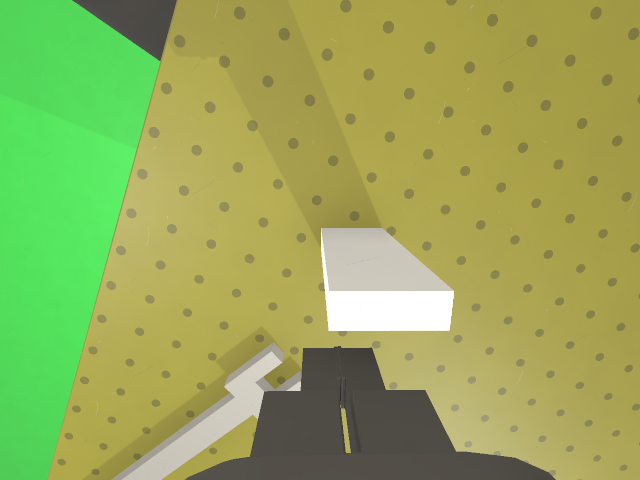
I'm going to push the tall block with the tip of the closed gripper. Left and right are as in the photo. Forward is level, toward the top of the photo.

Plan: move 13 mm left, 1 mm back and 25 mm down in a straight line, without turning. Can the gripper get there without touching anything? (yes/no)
yes
